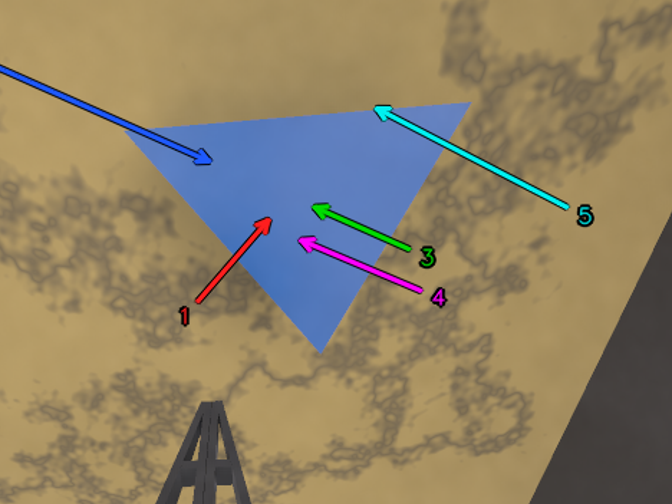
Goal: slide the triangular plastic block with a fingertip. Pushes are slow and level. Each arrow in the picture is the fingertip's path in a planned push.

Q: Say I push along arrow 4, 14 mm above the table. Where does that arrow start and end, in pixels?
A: From (420, 290) to (301, 240)

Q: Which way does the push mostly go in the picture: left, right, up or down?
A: left

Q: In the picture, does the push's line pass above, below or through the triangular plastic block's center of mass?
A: Below it

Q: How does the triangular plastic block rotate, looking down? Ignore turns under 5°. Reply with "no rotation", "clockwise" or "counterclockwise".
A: clockwise
